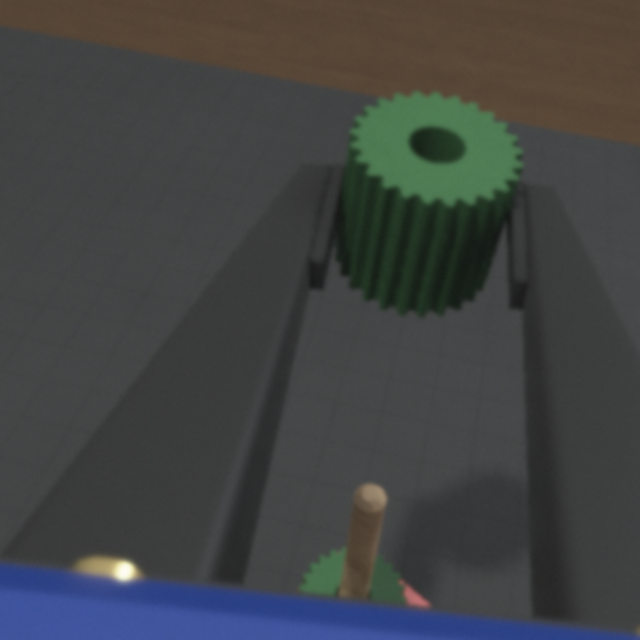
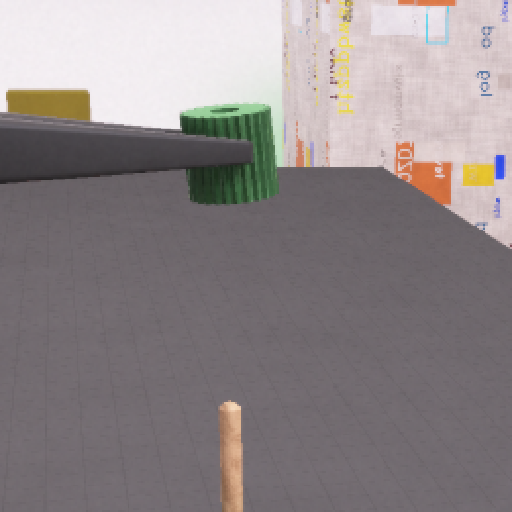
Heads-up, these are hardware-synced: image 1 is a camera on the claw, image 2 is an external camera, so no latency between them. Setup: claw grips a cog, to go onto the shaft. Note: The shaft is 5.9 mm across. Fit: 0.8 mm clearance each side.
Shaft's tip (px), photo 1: (370,493)
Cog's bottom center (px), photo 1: (412,257)
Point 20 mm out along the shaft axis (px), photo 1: (383,423)
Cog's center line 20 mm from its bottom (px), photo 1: (435,151)
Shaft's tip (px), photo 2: (229,403)
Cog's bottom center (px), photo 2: (234,195)
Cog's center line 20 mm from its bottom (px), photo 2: (225,114)
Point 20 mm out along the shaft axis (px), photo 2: (227,329)
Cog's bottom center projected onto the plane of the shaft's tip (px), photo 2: (239,402)
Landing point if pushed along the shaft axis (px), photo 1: (373,481)
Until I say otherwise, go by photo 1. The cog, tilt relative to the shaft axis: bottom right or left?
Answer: Left
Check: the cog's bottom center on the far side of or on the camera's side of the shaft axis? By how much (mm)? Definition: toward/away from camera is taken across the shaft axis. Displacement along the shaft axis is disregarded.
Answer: Far side, 3 mm
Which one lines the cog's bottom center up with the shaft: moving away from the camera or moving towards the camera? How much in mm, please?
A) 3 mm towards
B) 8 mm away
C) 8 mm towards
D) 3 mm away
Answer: A
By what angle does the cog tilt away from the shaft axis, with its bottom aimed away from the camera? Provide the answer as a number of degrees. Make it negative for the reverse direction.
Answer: 6
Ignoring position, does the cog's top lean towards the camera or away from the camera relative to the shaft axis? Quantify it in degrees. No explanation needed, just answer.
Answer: Towards, 6°
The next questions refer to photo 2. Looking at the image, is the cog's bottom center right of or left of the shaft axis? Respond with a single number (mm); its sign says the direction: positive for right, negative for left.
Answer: 3
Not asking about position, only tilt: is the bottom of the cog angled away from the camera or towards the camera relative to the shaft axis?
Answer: Away
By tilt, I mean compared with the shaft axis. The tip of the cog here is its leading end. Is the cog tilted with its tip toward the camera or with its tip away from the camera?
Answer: It's tilted 3° with its tip away from the camera.
